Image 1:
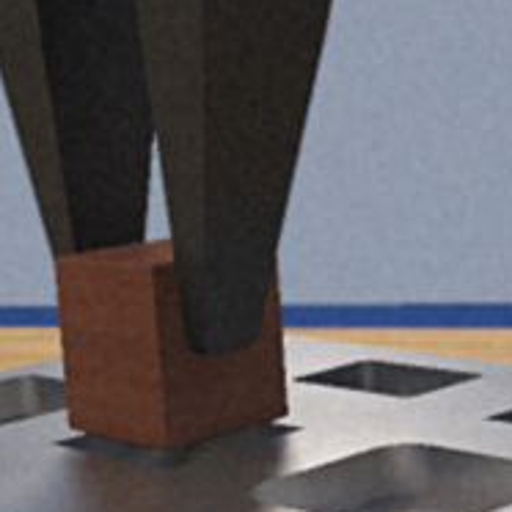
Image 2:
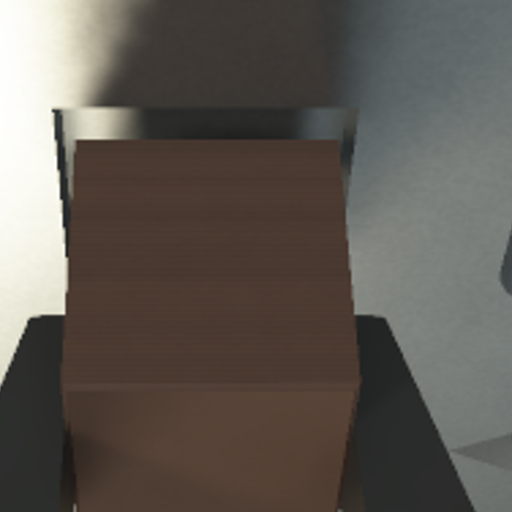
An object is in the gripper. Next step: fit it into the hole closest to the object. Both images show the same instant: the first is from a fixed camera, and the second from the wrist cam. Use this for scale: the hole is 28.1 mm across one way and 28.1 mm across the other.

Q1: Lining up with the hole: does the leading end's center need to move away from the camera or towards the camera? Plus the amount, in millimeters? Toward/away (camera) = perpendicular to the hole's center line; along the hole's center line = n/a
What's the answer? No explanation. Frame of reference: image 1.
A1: Towards, 0.1 mm
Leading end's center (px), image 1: [178, 424]
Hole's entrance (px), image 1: [177, 435]
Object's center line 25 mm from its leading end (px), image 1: [165, 263]
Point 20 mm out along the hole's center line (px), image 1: [166, 307]
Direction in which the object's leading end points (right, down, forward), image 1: [0.08, 0.99, 0.11]
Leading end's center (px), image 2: [205, 218]
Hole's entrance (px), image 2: [203, 206]
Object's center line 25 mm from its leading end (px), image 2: [208, 443]
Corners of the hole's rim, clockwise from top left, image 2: [52, 108], [359, 108], [335, 291], [69, 291]
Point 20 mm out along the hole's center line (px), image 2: [206, 379]
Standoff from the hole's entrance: 1.8 mm
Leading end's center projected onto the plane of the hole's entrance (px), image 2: [204, 204]
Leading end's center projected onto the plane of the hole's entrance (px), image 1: [179, 435]
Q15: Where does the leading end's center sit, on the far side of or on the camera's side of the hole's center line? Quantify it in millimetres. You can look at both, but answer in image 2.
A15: Camera's side, 0.3 mm
